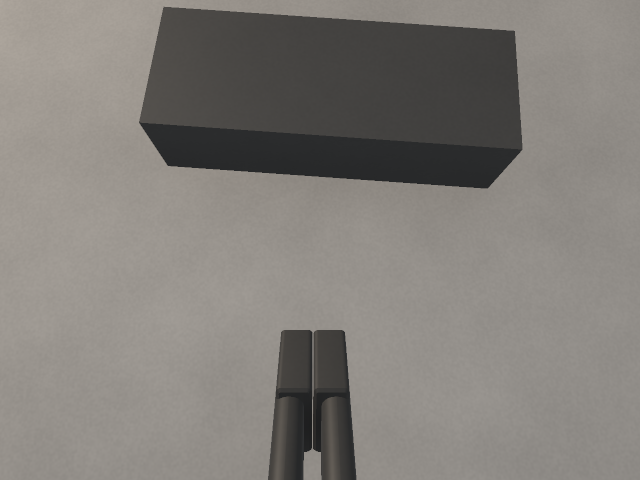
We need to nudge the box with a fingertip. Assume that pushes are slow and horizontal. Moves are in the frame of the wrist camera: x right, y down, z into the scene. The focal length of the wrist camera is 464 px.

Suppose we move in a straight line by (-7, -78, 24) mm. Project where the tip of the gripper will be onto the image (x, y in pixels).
(285, 23)

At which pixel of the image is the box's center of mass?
(332, 101)

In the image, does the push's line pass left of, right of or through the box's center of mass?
Left of it

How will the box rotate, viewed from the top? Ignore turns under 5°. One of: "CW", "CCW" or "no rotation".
CW
